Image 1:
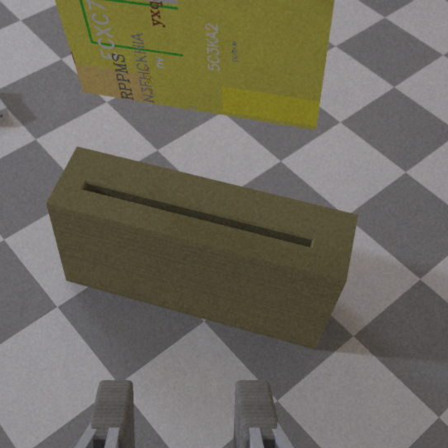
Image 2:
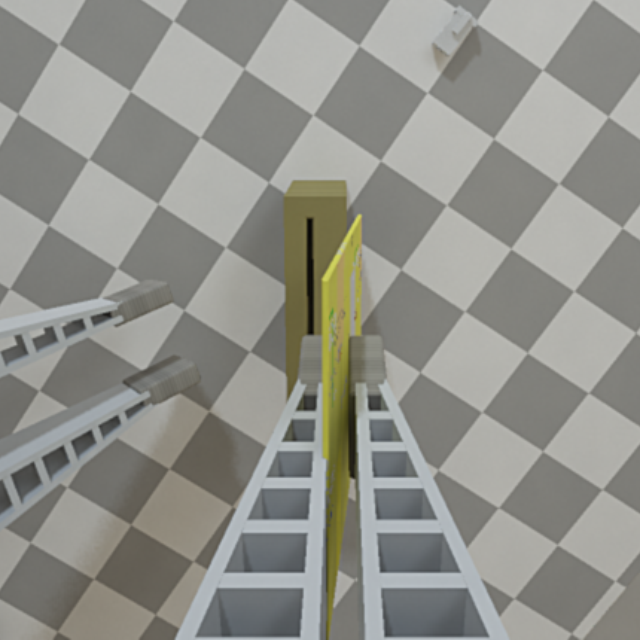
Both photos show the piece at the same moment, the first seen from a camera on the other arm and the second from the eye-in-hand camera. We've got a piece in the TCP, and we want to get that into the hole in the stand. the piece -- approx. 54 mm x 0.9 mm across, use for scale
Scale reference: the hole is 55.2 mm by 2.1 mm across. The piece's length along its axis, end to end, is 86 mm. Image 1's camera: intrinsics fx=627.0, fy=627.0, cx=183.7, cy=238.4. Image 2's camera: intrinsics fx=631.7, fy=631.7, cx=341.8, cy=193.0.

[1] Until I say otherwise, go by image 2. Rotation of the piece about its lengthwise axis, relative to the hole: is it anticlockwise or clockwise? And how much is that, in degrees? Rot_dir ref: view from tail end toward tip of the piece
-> 0°

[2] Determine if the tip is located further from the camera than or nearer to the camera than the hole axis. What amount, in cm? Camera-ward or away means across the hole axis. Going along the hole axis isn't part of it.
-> 0.55 cm nearer

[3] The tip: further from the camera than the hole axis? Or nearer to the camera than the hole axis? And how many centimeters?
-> 0.55 cm nearer

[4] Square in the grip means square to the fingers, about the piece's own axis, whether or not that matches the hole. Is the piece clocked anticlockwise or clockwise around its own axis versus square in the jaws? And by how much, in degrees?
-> 0°

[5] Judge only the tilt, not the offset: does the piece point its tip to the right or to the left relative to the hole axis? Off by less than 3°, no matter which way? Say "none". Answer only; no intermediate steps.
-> right

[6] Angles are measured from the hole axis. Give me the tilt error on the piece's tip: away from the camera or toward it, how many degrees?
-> Away from the camera, 5°
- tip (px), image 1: (195, 109)
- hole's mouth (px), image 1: (195, 213)
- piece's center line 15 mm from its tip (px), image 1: (190, 58)
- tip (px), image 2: (359, 311)
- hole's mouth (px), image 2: (310, 306)
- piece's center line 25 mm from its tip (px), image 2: (353, 338)
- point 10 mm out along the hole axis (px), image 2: (308, 317)
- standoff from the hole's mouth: 1.81 cm
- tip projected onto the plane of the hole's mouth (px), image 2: (358, 291)
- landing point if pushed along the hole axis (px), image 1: (192, 163)
